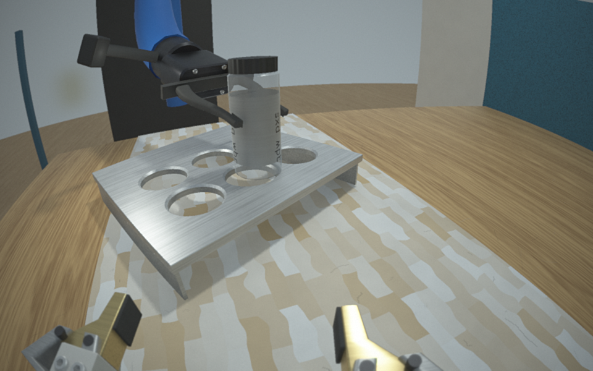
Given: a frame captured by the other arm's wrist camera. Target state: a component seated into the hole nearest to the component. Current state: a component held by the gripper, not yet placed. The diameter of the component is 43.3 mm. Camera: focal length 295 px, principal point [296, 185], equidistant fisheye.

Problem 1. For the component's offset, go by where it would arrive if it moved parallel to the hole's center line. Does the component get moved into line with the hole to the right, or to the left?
left
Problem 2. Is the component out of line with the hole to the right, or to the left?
right
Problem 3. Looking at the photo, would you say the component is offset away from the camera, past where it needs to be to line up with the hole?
Yes
